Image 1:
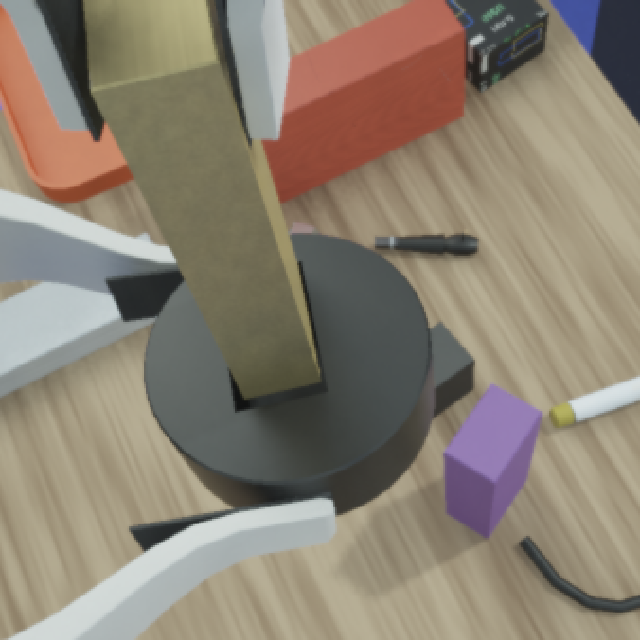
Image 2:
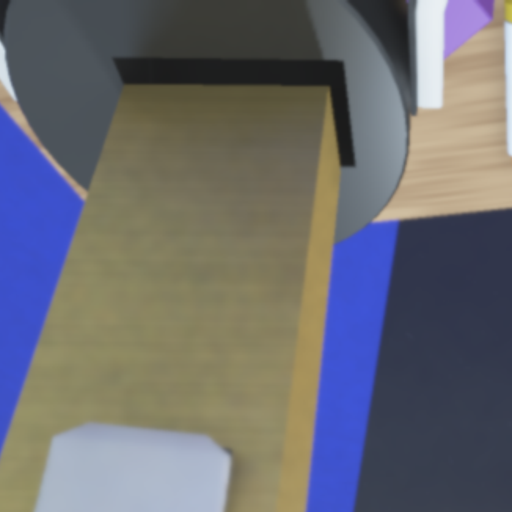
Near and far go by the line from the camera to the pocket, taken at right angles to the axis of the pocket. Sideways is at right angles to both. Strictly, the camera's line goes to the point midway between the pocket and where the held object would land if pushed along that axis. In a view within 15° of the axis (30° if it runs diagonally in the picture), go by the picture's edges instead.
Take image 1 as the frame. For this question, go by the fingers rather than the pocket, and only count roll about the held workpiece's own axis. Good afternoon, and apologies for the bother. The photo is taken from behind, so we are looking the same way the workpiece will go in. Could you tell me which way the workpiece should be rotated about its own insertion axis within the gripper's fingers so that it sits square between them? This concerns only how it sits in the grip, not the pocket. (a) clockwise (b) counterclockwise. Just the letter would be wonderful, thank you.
a
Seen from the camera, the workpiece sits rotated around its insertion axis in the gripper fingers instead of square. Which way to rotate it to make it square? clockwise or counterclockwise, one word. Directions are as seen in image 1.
clockwise
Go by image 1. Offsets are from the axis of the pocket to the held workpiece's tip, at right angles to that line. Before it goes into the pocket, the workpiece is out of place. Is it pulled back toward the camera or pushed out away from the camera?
Pulled back
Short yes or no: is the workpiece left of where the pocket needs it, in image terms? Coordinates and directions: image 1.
No
